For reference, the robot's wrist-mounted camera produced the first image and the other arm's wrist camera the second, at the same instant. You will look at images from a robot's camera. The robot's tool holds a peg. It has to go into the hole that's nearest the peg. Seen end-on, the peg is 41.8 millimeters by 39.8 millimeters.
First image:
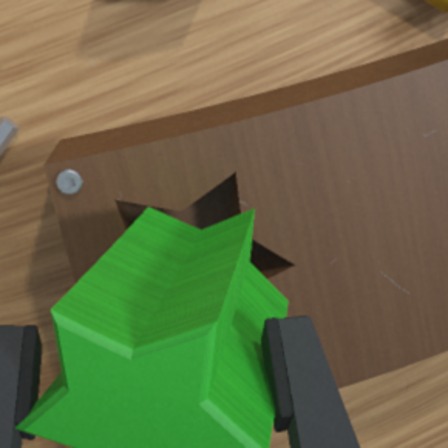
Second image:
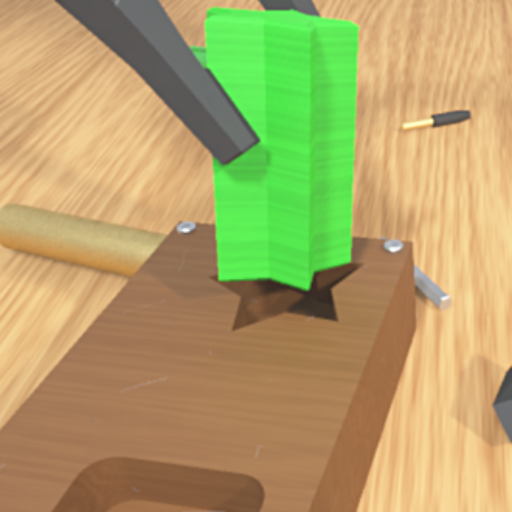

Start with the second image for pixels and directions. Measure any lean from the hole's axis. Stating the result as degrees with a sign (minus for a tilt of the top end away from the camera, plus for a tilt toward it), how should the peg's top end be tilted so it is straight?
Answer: +10.3°

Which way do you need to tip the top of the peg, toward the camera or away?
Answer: toward

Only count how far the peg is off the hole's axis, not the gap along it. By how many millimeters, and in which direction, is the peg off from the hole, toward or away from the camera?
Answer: 1 mm toward the camera

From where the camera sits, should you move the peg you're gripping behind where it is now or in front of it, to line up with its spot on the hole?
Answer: Behind

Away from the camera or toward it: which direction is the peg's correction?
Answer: Away from the camera.

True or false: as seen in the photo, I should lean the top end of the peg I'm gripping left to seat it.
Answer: True

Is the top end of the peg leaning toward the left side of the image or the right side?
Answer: Right side

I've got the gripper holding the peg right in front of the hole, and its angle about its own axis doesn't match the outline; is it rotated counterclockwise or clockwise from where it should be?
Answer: It's rotated 11.5° clockwise from where it should be.

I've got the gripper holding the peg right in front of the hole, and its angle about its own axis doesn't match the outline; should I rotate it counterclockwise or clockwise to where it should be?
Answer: Rotate it 11.5° counterclockwise.

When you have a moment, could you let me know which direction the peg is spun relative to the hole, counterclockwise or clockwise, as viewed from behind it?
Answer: Clockwise

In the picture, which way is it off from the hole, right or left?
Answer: left

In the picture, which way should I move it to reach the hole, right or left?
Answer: right
